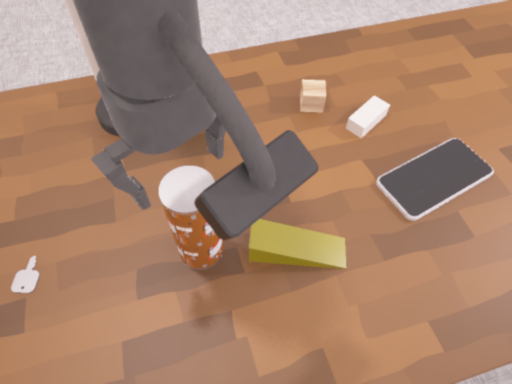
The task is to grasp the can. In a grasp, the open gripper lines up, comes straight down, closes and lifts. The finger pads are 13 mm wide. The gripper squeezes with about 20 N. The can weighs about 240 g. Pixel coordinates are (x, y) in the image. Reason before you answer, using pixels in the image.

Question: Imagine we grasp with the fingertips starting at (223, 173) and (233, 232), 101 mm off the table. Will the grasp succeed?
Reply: Way in: clear.
Between the pads: nothing. They close 4 mm to the side of it.
Answer: No.
